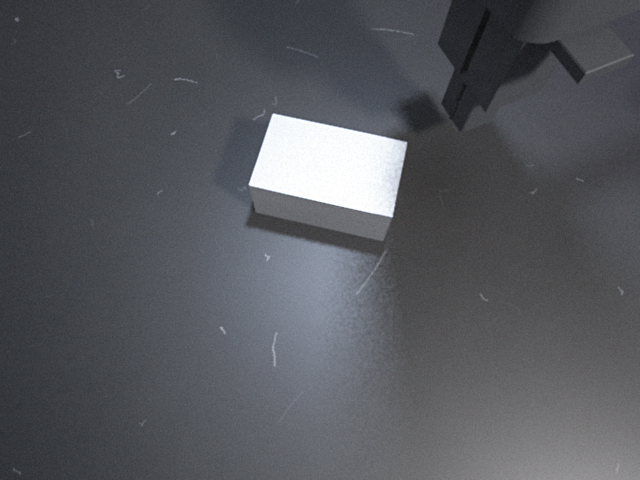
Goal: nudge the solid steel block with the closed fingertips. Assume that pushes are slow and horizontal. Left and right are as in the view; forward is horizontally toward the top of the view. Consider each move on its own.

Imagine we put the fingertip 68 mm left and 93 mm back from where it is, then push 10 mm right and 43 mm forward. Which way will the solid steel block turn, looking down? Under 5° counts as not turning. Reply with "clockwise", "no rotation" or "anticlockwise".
anticlockwise

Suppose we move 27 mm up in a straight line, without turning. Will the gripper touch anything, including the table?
No.

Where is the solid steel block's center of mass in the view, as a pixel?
(328, 178)

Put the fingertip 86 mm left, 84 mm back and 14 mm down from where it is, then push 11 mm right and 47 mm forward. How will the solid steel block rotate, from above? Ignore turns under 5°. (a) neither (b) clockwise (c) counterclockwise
a

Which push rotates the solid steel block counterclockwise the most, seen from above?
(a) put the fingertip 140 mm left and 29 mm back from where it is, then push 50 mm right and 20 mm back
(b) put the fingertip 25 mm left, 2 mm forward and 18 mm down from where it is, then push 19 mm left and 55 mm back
(a)

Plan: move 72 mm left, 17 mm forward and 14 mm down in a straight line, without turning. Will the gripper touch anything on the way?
No.

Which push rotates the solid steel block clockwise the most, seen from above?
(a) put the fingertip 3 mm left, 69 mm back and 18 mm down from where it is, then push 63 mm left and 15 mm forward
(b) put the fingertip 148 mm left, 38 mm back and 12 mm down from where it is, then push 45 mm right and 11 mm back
(a)

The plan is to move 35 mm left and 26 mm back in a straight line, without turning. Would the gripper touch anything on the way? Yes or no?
Yes

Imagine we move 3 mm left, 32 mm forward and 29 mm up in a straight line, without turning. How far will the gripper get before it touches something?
All the way
